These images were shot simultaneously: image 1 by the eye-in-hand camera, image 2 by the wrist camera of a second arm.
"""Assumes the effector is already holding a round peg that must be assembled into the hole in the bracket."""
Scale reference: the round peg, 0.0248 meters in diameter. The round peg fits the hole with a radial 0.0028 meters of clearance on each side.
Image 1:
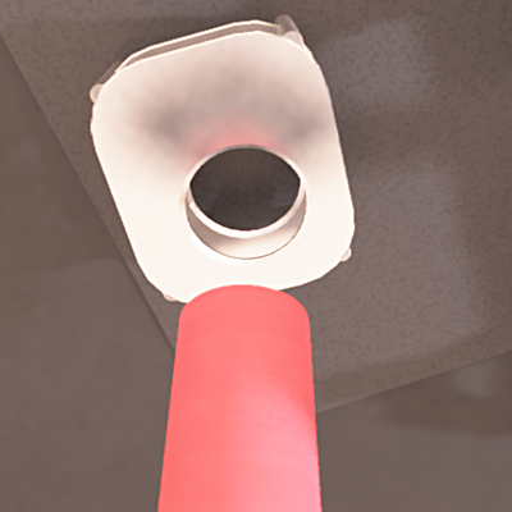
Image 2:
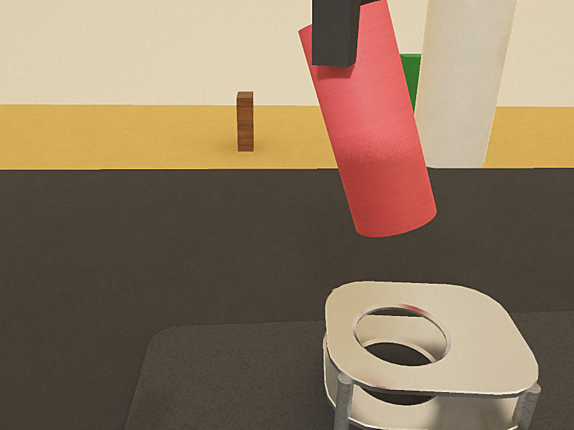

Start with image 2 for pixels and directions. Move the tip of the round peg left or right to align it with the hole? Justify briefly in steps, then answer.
Leading end at (395, 219), hole at (400, 331)
Gap along the axis ≈ 40.8 mm
Pushed straight in, it lands at (381, 325)
Its miss has a component of 19.8 px left
Scale that way ≈ 3.02 px/mm
Offset = 19.8 / 3.02 = 6.6 mm
So: right
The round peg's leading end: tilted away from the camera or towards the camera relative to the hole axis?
towards
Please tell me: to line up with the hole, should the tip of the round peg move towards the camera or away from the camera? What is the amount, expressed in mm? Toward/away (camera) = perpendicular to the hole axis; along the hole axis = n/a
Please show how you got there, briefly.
Image 2: leading end at (395, 219), hole at (400, 331)
Image 1: leading end at (244, 324), hole at (245, 207)
Let g be the gap along the axis, d the offset away from image 2's camera, and s the offset to the right in image 2
s ≈ -6.6 mm
In image 2 it looks 32.8 mm out along the axis: 0.79 g + 0.61 d + 0.02 s = 32.8
In image 1 it looks -1.2 mm across the axis (right is positive): -1.0 d + 0.01 s = -1.2
Solving: g = 40.8 mm, d = 1.1 mm
So: towards, 1.1 mm
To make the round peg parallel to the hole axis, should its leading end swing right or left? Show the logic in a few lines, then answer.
Leading end at (395, 219)
30 mm back along its center line: (370, 125)
If it were straight, that would be at (407, 122)
The difference has a component of 37.1 px left
At about 3.57 px/mm, that's 37.1 / 3.57 = 10.4 mm
Its rear end leans asin(10.4 / 30) = 20° that way, so its leading end points right
So: left
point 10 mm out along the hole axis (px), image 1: (246, 224)
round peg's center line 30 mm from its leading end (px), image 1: (240, 481)
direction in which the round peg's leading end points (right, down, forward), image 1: [0.03, -0.69, 0.72]
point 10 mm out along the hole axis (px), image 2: (404, 307)
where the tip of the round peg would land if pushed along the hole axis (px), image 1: (242, 231)
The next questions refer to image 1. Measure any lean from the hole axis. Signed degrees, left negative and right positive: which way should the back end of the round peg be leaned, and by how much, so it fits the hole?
+2°
